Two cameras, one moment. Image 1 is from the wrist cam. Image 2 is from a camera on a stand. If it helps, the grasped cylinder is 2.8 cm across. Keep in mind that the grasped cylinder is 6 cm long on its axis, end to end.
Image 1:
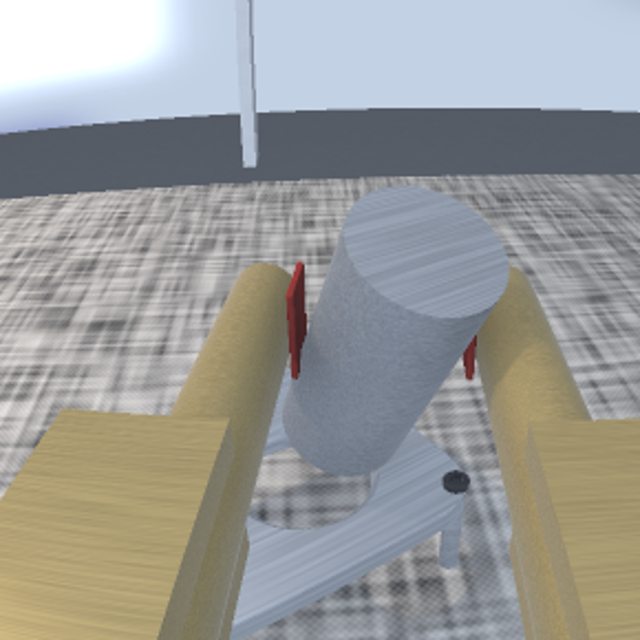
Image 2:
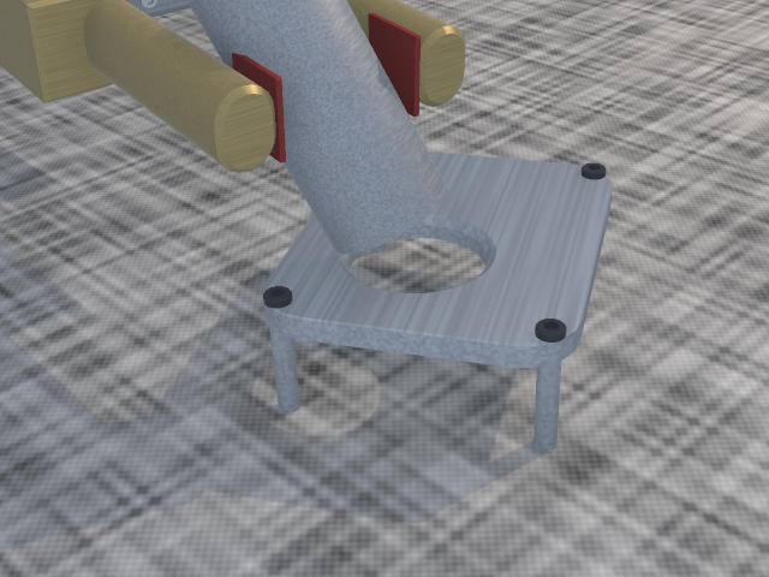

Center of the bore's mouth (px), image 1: [302, 473]
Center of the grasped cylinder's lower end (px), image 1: [343, 419]
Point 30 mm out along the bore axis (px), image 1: [293, 370]
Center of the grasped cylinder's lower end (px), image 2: [390, 217]
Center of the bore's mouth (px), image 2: [417, 251]
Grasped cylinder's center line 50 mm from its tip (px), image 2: [273, 11]
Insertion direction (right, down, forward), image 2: [0.04, 0.85, 0.53]
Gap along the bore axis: 14 mm
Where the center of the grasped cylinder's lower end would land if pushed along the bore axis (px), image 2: [392, 271]
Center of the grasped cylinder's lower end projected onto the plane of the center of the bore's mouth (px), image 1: [344, 464]
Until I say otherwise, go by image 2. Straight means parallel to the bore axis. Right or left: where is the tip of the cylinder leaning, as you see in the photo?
right
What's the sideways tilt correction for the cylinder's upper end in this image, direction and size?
Right, 26°
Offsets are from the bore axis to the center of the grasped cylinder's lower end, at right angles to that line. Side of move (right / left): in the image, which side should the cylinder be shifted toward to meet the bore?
Right
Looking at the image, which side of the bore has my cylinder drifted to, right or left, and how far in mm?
Left, 6 mm
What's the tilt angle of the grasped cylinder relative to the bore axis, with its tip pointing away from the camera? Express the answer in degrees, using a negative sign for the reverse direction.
-8
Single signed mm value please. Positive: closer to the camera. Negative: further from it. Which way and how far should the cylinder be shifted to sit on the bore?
-9
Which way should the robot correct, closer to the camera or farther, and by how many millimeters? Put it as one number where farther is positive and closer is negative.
+9 mm
